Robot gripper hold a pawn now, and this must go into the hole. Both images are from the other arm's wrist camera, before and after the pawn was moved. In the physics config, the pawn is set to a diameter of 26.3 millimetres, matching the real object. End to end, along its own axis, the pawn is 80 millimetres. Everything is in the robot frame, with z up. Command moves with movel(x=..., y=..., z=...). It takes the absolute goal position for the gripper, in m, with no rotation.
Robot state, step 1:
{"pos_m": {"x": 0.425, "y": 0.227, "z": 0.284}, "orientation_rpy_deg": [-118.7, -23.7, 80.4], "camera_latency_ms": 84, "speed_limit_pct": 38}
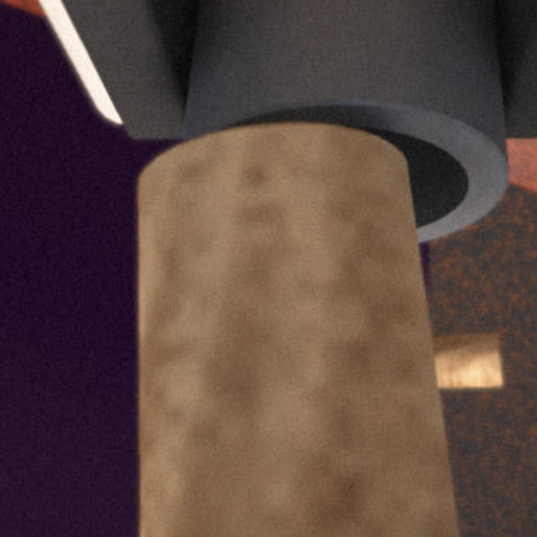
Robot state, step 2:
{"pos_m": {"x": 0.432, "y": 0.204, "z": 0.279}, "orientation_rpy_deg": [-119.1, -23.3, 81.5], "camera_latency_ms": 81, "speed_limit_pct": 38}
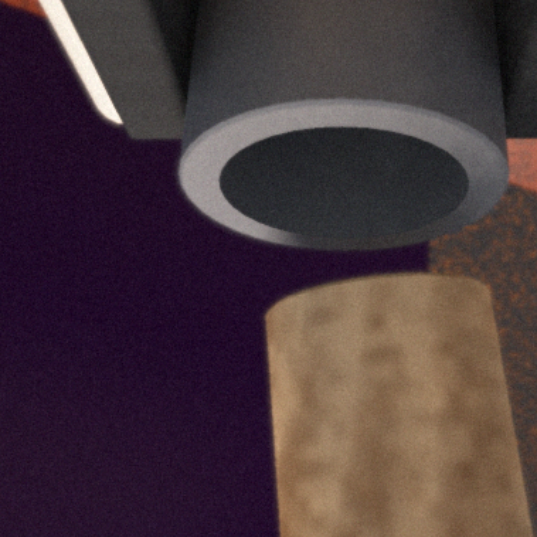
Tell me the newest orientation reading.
[-119.1, -23.3, 81.5]
